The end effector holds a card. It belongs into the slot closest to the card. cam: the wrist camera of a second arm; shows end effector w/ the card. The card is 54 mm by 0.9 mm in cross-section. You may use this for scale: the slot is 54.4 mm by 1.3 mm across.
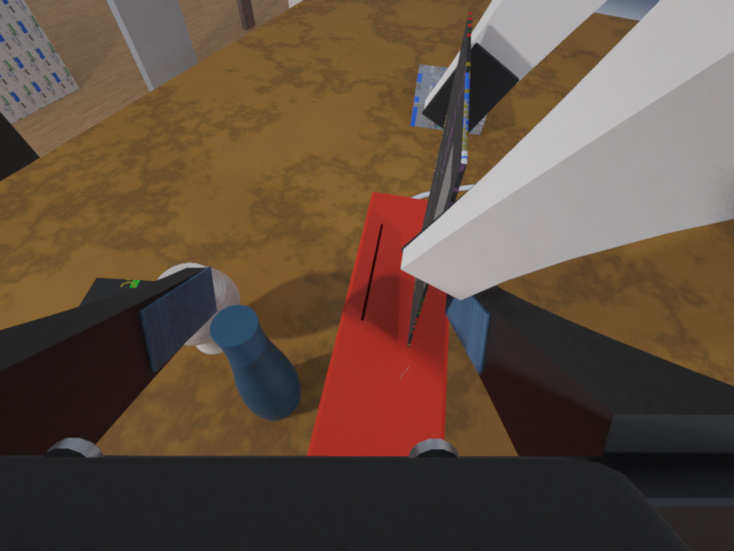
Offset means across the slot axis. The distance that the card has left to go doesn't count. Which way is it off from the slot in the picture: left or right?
Right
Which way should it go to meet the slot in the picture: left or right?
Left
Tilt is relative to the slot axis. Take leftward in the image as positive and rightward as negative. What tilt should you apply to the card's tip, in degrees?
2.0°
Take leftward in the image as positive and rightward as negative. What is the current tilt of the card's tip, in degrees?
-2.0°
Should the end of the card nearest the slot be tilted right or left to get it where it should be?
left
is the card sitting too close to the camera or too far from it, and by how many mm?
too close to the camera, 8.8 mm
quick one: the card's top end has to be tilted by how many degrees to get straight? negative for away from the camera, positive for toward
-4.2°
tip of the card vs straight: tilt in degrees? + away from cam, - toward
+4.2°
